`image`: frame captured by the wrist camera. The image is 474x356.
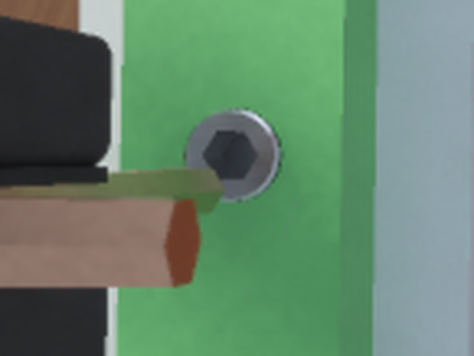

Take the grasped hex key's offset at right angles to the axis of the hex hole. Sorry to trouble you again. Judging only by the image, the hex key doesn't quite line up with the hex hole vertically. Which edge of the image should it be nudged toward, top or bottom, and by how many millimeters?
Top, 3.4 mm
